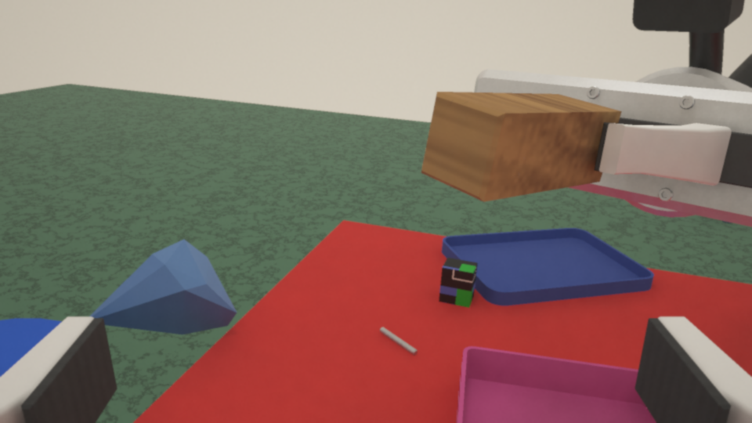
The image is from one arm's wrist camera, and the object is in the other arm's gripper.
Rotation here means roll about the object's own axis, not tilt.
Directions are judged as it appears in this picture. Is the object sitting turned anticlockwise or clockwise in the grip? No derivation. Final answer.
clockwise
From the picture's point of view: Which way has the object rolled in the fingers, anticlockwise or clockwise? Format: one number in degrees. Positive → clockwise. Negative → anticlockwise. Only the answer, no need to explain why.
7
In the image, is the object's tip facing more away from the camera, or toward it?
toward
